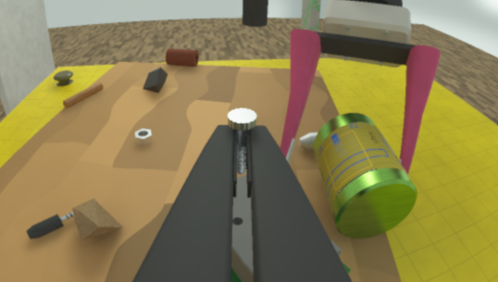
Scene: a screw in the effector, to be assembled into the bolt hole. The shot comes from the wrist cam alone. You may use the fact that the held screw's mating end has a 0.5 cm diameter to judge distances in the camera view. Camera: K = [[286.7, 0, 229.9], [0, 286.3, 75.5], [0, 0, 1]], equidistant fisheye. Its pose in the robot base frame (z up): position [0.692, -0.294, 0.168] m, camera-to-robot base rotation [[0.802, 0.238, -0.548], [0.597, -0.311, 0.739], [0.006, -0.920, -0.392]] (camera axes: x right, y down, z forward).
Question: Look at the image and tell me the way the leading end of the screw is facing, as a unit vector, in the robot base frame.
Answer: [0.01, -0.01, -1.00]

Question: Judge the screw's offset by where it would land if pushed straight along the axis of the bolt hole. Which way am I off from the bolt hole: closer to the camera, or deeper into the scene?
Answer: Closer to the camera.

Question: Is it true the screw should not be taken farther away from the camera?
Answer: No

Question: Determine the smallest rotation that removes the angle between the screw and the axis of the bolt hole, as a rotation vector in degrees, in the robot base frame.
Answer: [0, 1, 0]

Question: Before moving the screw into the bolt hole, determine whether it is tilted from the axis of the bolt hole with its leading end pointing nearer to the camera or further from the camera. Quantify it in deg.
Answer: 1° nearer

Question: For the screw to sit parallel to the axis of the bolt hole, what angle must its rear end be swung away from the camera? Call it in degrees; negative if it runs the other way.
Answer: -1

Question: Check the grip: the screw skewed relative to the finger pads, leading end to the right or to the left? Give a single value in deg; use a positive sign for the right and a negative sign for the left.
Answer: 0

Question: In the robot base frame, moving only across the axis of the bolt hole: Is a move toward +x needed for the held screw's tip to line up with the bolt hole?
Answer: No

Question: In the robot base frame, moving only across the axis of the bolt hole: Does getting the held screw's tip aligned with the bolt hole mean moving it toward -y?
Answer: No
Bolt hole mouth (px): [237, 221]
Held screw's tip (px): [240, 171]
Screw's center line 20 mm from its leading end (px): [241, 136]
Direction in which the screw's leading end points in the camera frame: [0.00, 0.93, 0.38]
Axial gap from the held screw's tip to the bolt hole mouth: 45 mm
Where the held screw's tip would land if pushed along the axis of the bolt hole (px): [238, 228]
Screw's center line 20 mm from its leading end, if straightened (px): [242, 136]
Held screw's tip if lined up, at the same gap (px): [239, 164]
